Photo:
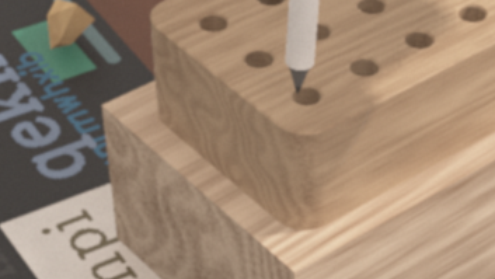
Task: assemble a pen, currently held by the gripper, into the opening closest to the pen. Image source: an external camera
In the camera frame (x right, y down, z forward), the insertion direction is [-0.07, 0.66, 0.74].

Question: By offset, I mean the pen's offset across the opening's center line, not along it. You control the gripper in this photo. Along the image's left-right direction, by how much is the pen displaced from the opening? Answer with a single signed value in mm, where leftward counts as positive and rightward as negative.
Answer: +2 mm
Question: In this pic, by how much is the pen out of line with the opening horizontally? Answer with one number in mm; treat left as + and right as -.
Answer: +2 mm
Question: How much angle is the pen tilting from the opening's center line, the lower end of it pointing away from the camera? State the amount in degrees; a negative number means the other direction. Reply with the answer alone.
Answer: -2
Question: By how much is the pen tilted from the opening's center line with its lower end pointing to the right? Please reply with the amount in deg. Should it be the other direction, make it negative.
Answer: -3
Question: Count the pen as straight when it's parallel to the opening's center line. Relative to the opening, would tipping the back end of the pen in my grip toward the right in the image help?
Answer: No
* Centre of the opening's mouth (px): (306, 94)
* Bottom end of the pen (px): (297, 92)
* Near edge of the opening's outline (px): (306, 104)
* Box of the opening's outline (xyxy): [291, 85, 321, 104]
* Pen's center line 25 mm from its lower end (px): (303, 11)
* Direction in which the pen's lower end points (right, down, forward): [-0.12, 0.69, 0.71]
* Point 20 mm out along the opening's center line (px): (307, 32)
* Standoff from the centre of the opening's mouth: 1 mm
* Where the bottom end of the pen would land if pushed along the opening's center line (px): (297, 95)
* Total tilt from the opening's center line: 4°
